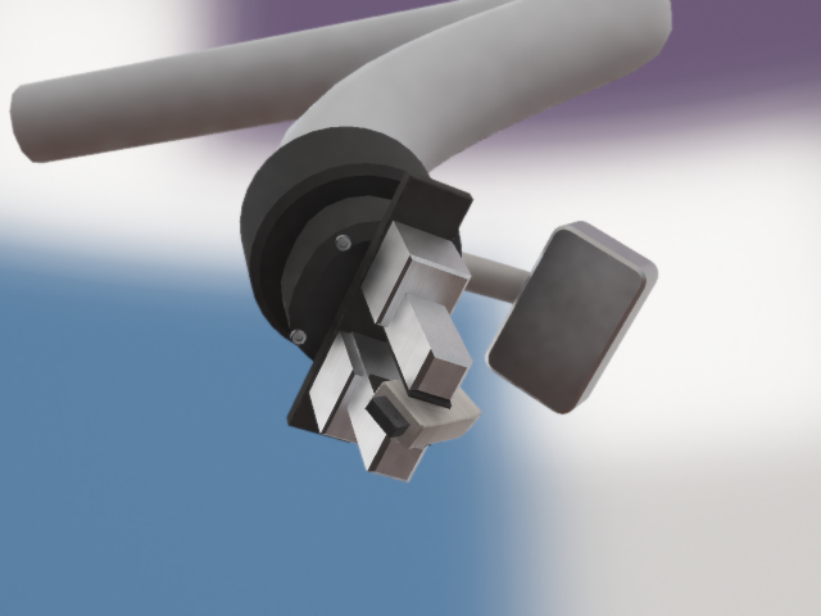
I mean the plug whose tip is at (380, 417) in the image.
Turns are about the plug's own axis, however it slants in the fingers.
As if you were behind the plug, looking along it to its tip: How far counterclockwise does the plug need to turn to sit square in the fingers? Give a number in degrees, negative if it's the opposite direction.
-10
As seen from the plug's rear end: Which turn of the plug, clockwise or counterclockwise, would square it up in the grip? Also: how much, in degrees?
10° clockwise
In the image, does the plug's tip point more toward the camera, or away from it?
Toward
